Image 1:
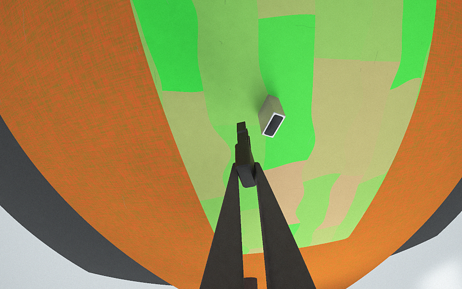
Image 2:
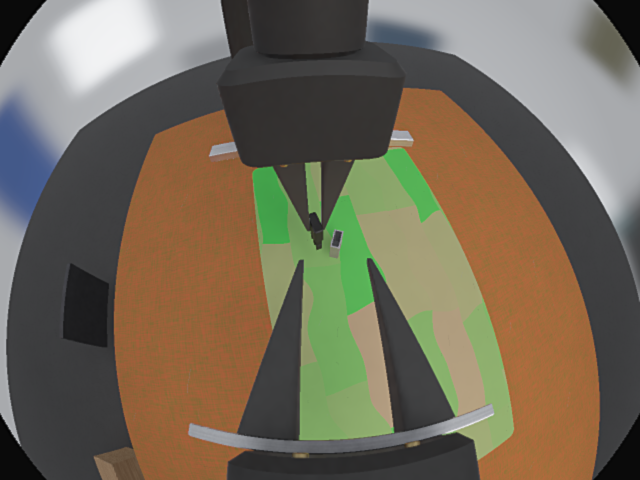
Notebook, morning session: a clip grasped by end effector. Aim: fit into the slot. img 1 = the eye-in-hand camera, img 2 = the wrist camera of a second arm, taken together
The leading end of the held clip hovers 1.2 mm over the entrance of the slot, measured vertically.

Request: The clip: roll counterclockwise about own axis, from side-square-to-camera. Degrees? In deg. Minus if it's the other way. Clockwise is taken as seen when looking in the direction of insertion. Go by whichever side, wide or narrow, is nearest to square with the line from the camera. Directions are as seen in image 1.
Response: 11

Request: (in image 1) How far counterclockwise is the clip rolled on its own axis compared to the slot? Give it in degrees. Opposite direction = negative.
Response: 36

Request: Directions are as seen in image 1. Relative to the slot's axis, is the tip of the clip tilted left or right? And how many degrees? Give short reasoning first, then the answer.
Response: Tip at [243, 130]
30 mm back along its center line: [245, 158]
If it were straight, that would be at [245, 157]
The difference has a component of 0.6 px left
At about 1.5 px/mm, that's 0.6 / 1.5 = 0.4 mm
Its tail end leans asin(0.4 / 30) = 1° that way, so its tip points right
Answer: right, 1°

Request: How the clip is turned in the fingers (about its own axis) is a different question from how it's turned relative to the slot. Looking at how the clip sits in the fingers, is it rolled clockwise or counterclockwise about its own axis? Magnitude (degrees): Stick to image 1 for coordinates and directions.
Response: counterclockwise, 16°

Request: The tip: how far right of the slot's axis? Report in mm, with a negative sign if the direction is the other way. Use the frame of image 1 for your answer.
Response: -23.5

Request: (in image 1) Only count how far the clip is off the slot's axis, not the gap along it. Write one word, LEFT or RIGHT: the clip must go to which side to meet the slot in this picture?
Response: RIGHT
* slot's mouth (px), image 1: [273, 125]
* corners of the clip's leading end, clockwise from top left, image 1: [236, 123], [244, 121], [249, 137], [242, 139]
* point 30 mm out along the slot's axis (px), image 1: [280, 152]
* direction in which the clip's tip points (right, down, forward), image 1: [0.00, -0.67, 0.74]
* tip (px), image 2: [316, 243]
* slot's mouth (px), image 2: [336, 238]
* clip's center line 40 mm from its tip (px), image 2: [315, 225]
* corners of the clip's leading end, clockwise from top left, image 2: [311, 237], [316, 235], [322, 248], [316, 250]
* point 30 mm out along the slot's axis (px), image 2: [338, 224]
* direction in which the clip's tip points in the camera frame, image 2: [0.01, 0.43, 0.90]
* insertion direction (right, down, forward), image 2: [0.01, 0.46, 0.89]
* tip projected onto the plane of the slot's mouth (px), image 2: [316, 243]
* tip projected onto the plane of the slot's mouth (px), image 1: [243, 129]
